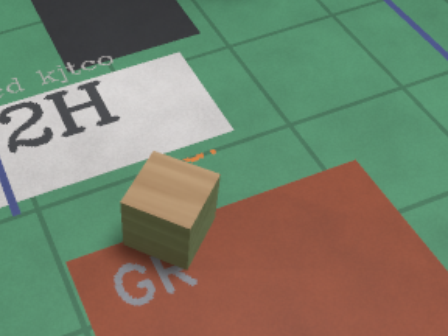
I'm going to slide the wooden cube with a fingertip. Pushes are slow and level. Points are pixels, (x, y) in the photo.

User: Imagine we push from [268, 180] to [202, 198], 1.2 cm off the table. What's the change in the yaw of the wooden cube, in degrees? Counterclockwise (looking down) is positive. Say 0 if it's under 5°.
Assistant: 0
